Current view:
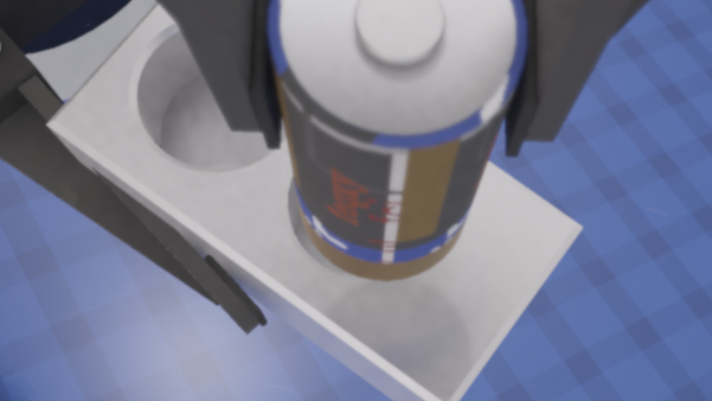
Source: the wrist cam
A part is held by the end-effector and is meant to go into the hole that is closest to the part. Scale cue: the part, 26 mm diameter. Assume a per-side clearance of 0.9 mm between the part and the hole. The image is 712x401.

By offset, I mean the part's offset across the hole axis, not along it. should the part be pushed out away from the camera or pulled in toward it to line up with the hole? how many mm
pushed out away from the camera, 5.6 mm
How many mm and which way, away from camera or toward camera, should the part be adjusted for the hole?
5.6 mm away from the camera.
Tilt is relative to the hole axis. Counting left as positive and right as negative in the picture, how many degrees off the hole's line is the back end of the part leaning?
-2°
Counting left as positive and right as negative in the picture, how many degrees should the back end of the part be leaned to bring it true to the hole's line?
2°
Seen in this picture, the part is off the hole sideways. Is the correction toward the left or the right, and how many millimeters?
Toward the left, 2.6 mm
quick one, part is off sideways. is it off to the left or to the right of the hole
to the right
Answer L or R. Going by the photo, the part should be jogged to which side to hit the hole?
L
